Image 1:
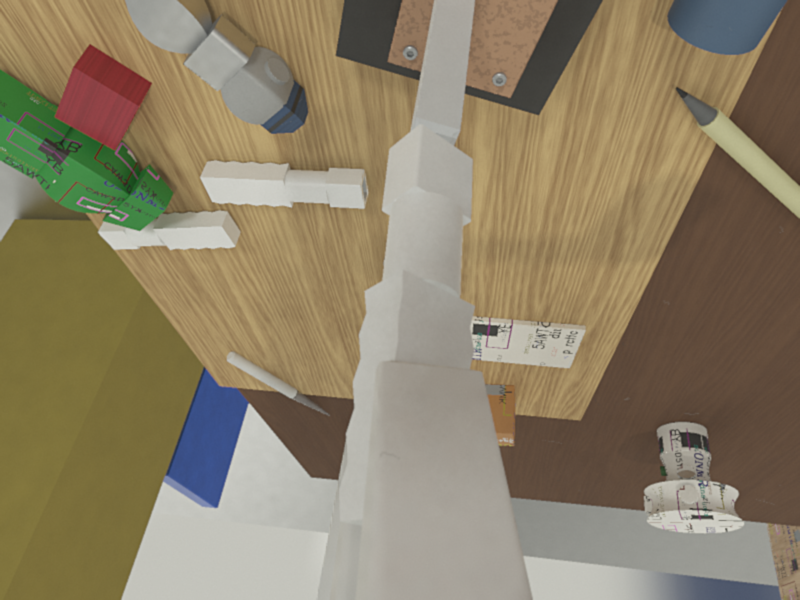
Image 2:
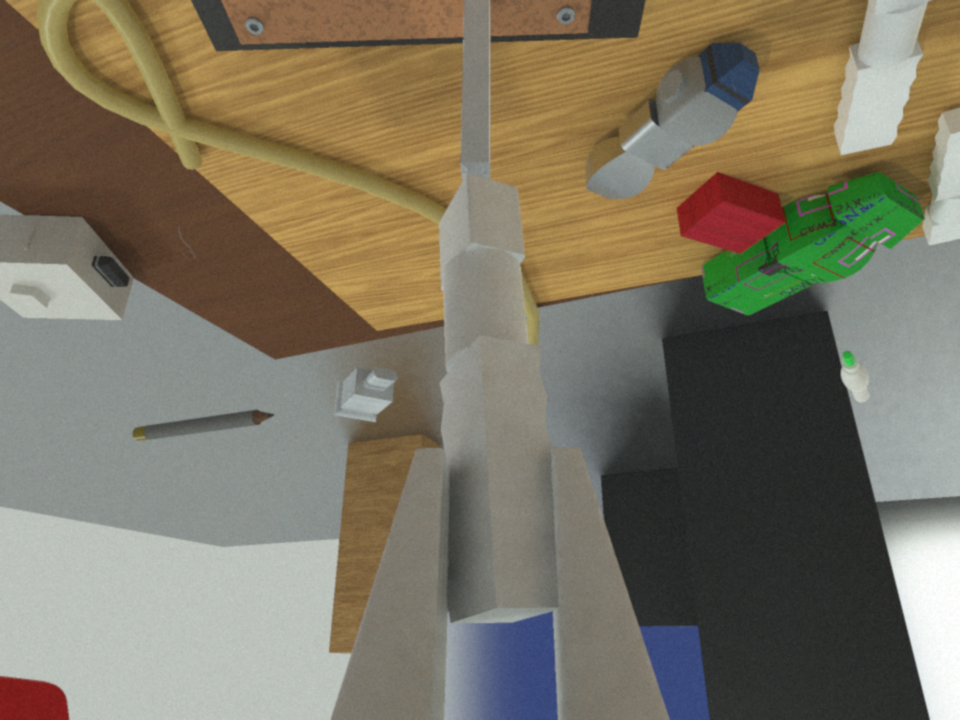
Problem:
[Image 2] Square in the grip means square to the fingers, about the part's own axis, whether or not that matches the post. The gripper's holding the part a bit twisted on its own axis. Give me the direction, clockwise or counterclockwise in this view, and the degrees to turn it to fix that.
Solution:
Counterclockwise, 26°
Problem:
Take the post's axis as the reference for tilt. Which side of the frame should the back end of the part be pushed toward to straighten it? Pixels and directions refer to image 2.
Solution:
Left
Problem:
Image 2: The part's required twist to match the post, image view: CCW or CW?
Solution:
CCW
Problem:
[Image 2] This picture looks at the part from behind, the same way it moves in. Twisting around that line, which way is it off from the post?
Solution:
Clockwise.
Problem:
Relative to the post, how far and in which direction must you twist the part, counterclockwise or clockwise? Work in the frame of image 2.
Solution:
Twist it 27° counterclockwise.
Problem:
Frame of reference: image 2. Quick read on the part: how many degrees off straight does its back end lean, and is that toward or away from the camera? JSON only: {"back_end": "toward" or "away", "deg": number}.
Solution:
{"back_end": "toward", "deg": 4}
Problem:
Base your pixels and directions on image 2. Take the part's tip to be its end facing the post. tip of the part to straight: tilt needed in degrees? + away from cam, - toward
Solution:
-4°
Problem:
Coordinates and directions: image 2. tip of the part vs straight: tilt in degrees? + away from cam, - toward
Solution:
+4°
